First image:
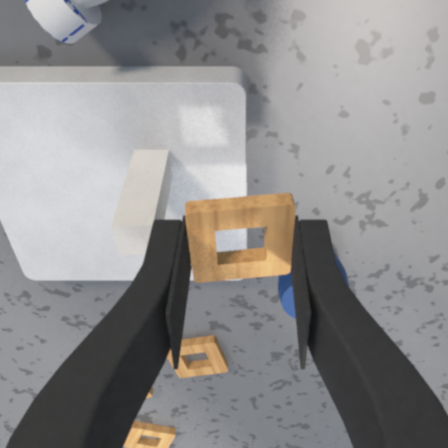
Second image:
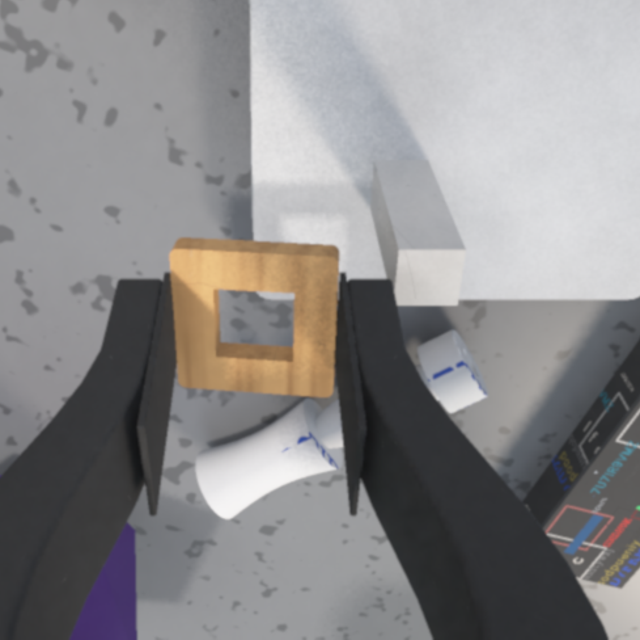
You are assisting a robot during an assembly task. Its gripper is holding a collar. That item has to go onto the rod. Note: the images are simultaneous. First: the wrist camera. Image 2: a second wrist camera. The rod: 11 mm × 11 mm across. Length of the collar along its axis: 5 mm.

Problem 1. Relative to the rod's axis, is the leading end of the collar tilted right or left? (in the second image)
Right
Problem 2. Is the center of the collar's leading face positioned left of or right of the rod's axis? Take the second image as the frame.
Left
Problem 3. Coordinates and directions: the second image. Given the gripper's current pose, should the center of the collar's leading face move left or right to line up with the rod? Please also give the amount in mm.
Right, 29.2 mm
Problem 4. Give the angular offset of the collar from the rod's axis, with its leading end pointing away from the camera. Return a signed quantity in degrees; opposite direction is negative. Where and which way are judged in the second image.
5
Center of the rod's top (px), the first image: [135, 240]
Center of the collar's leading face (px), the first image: [239, 233]
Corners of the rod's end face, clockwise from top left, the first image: [111, 225], [152, 225], [157, 254], [118, 254]
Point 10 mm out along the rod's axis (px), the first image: [128, 267]
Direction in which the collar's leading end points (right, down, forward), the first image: [-0.12, -0.71, 0.69]
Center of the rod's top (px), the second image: [428, 278]
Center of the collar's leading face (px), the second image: [257, 311]
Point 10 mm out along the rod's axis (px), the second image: [439, 312]
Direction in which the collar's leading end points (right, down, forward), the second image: [0.12, -0.48, 0.87]
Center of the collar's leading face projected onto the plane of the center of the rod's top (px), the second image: [257, 303]
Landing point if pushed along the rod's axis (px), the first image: [239, 226]
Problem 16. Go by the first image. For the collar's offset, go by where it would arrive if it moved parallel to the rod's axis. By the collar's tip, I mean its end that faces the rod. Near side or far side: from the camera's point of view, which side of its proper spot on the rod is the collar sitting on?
Near side
